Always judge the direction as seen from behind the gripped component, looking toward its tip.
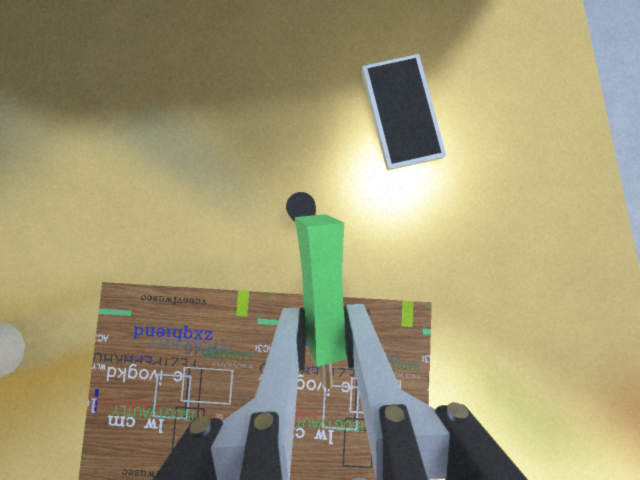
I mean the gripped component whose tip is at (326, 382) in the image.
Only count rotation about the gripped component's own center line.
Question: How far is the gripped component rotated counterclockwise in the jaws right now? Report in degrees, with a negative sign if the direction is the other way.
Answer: 16
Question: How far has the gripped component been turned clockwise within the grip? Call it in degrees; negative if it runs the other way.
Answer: -16
